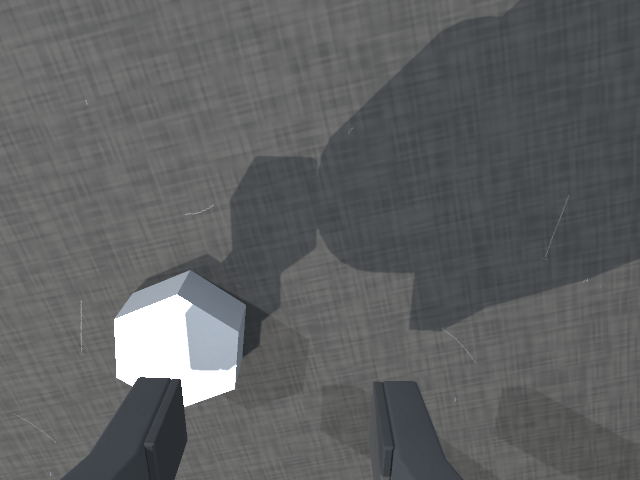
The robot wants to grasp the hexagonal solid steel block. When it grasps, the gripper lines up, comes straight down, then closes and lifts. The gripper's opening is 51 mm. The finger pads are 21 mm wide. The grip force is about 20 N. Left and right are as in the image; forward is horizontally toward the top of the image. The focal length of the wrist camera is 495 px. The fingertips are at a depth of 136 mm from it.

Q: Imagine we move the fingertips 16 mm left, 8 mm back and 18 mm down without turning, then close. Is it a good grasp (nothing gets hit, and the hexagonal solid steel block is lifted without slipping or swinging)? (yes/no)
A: no

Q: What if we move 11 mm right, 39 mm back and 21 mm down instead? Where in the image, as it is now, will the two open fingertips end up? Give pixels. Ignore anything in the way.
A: (245, 458) and (394, 460)

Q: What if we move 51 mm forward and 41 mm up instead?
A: (86, 334) and (407, 339)

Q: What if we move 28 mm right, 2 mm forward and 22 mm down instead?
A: (291, 356) and (453, 359)

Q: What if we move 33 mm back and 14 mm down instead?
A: (206, 460) and (362, 462)

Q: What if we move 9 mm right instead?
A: (217, 409) and (403, 412)
